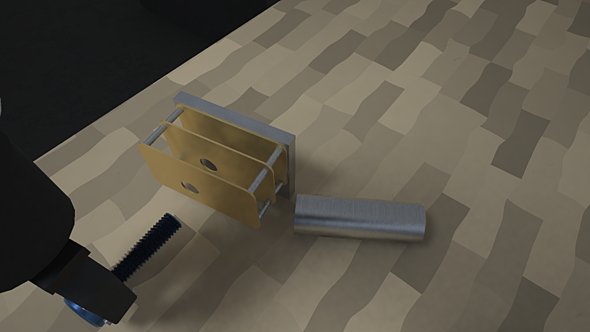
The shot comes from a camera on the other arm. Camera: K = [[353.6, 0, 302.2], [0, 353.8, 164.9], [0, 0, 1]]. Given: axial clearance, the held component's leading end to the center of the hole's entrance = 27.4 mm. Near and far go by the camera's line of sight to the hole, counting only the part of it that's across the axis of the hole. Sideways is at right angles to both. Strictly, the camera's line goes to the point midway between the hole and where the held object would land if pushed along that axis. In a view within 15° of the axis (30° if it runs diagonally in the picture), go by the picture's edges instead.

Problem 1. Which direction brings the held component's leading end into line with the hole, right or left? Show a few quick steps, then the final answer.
Leading end at [174, 219], hole at [190, 188]
Gap along the axis ≈ 27.4 mm
Pushed straight in, it lands at [196, 191]
Its miss has a component of 6.9 px right
Scale that way ≈ 1.31 px/mm
Offset = 6.9 / 1.31 = 5.3 mm
Answer: Left
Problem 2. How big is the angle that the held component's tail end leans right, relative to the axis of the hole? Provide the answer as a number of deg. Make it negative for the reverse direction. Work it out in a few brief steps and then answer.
Leading end at [174, 219]
50 mm back along its center line: [119, 275]
If it were straight, that would be at [126, 280]
The difference has a component of 8.8 px left
At about 1.54 px/mm, that's 8.8 / 1.54 = 5.7 mm
Its tail end leans asin(5.7 / 50) = 7° that way, so its leading end points right
Answer: -7
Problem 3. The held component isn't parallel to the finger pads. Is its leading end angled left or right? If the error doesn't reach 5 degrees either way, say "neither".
Right
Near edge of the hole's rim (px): [192, 185]
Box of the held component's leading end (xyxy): [166, 212, 181, 226]
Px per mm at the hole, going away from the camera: 0.4
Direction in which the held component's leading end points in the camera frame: [0.55, -0.67, 0.50]
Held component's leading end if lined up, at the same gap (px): [167, 216]
